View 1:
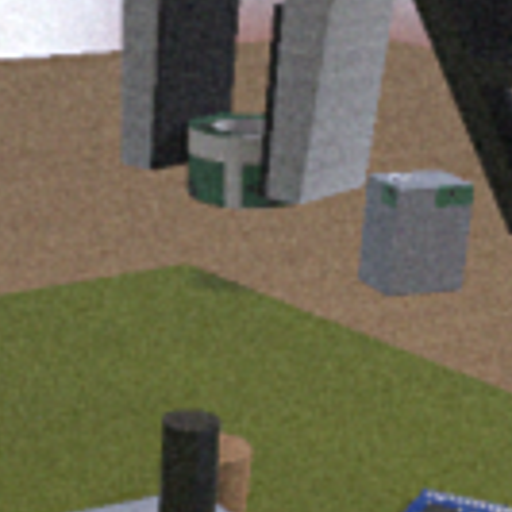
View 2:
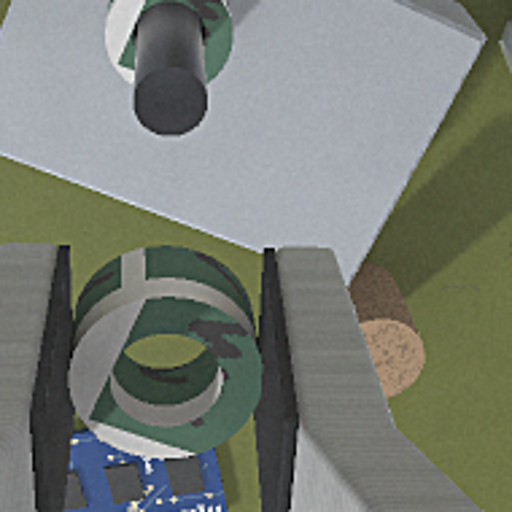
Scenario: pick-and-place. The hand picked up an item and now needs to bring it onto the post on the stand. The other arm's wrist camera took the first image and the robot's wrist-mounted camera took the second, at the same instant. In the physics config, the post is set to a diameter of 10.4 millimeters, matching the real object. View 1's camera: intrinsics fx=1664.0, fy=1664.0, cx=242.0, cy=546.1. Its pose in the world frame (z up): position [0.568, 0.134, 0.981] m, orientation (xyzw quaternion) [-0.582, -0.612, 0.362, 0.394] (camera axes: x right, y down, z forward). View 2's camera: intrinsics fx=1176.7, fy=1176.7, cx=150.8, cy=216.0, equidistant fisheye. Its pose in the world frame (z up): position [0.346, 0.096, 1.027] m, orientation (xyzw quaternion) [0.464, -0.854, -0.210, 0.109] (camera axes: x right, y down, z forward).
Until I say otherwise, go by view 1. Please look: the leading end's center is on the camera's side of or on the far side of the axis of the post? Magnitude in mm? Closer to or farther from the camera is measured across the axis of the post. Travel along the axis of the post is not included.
Far side, 9.4 mm

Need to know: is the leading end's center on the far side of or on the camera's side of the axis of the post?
Far side

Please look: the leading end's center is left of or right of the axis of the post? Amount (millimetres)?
Right, 7.4 mm

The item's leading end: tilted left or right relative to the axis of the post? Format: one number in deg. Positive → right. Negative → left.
2

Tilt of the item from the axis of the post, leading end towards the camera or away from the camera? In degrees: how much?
Away, 1°
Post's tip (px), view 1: (191, 419)
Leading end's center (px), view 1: (247, 194)
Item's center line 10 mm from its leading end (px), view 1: (249, 135)
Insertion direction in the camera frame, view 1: [-0.06, 0.90, 0.43]
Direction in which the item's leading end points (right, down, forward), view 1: [-0.03, 0.90, 0.44]
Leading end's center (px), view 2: (163, 324)
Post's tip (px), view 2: (170, 102)
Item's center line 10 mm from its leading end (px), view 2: (165, 372)
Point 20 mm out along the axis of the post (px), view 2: (171, 162)
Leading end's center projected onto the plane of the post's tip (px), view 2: (163, 180)
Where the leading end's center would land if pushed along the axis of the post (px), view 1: (234, 403)
